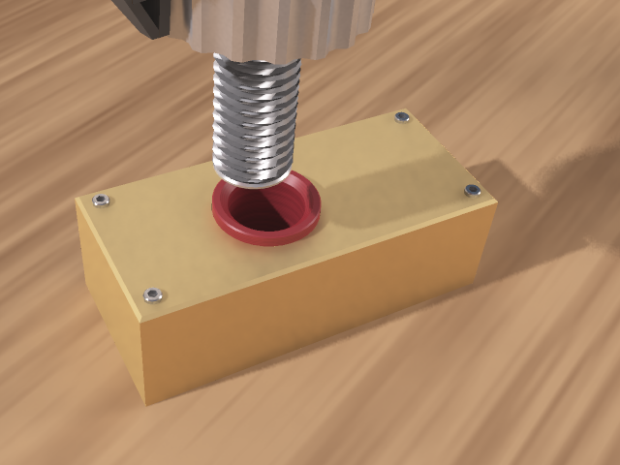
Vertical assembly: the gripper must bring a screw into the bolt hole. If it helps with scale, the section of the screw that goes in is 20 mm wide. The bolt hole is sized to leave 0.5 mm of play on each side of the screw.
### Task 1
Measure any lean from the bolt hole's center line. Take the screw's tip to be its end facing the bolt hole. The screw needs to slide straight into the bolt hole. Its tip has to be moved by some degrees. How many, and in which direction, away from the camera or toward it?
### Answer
2 degrees, away from the camera.

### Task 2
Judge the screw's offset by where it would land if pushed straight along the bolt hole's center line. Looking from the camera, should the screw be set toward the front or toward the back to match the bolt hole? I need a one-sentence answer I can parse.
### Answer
It should be set toward the back.

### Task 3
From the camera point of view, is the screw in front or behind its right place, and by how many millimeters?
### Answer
In front, 10.0 mm

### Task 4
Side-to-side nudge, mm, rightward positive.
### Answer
4.3 mm
